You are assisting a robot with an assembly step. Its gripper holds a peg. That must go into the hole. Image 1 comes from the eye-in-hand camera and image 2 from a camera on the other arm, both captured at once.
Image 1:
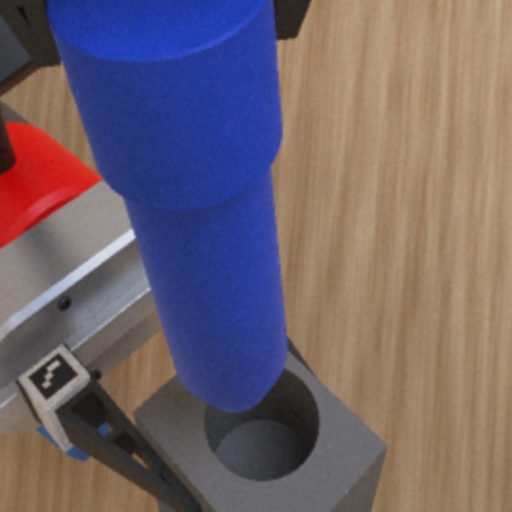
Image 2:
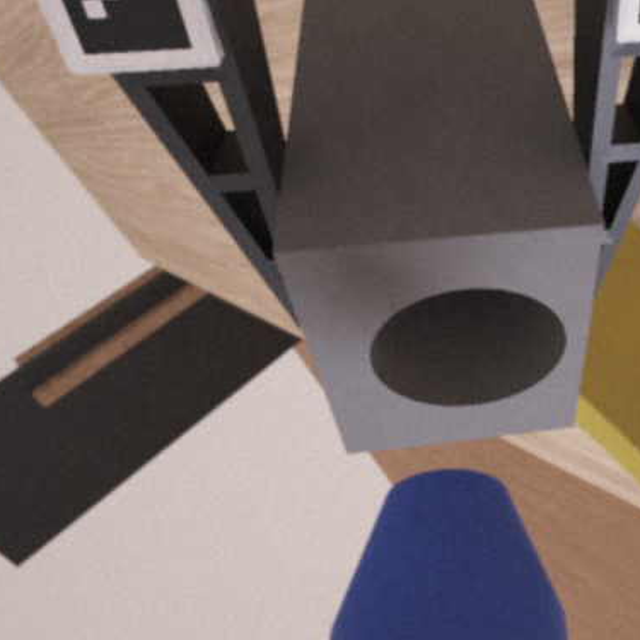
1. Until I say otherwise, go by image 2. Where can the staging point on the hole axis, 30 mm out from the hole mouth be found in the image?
(489, 521)

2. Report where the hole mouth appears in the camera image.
(469, 353)

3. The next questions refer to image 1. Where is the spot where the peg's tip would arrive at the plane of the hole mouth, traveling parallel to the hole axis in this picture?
(239, 423)

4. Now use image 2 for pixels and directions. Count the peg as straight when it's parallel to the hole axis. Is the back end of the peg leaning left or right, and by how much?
Left, 2.8°

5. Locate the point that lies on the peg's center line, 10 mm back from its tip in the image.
(448, 569)

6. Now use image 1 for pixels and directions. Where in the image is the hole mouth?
(261, 419)

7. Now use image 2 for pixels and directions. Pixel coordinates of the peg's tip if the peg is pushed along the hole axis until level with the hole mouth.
(435, 344)

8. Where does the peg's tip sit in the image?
(447, 499)

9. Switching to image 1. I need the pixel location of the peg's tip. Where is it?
(236, 379)

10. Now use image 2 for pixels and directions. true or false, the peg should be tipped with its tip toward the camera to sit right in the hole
true

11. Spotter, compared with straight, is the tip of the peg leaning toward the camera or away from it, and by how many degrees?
Away from the camera, 2.1°

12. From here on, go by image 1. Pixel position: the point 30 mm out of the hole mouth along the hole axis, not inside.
(261, 370)

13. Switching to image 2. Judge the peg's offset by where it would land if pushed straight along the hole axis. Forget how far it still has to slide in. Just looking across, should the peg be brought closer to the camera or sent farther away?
farther away

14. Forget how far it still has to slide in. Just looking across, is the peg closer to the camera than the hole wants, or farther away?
closer
